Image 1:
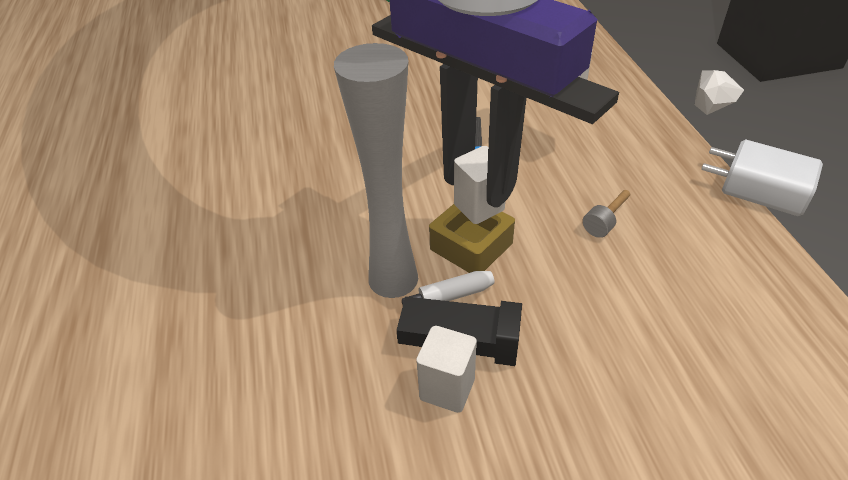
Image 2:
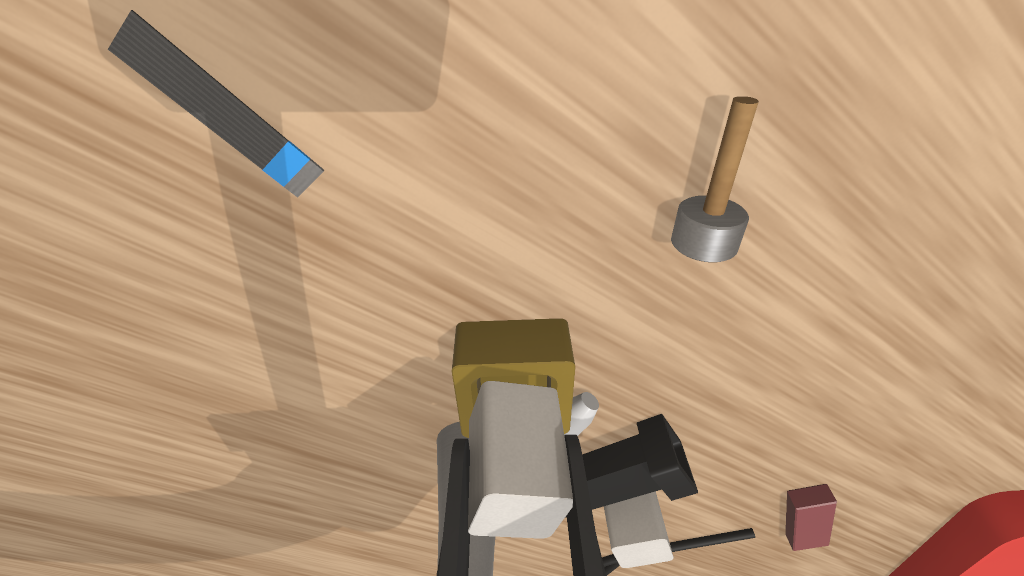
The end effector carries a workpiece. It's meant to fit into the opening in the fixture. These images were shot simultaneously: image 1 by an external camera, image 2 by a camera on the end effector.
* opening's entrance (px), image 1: (472, 222)
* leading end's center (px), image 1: (479, 205)
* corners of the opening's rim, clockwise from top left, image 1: (443, 224), (468, 203), (500, 220), (475, 242)
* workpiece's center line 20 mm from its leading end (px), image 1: (480, 179)
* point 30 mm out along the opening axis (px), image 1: (473, 181)
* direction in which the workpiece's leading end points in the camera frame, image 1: [0.03, 0.67, 0.74]
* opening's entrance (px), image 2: (514, 403)
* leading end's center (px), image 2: (512, 407)
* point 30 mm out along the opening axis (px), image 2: (518, 496)
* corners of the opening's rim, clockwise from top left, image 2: (475, 380), (552, 378), (550, 423), (480, 426)
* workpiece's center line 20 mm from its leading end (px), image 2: (516, 471)
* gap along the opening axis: 6.9 mm
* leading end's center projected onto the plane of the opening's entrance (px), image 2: (511, 388)
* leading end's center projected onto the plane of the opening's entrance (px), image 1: (478, 214)
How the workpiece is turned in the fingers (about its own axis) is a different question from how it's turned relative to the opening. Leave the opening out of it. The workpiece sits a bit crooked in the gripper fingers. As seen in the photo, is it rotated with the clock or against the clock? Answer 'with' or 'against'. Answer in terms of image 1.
with
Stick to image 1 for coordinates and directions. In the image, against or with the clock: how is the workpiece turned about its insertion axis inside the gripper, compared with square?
with the clock
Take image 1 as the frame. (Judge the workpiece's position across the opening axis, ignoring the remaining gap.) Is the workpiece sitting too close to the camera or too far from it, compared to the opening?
Too far
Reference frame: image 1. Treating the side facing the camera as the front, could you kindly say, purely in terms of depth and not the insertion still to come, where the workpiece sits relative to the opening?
Behind it
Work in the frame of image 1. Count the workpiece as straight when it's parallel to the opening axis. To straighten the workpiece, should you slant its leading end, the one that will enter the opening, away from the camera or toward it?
toward
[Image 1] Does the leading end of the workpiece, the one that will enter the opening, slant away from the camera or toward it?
away
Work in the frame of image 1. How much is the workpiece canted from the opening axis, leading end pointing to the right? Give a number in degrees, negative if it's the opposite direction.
-1
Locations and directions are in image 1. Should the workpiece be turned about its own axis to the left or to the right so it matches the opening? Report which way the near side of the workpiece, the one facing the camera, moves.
right
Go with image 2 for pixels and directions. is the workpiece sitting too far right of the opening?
no
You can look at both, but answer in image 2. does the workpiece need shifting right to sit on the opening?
yes
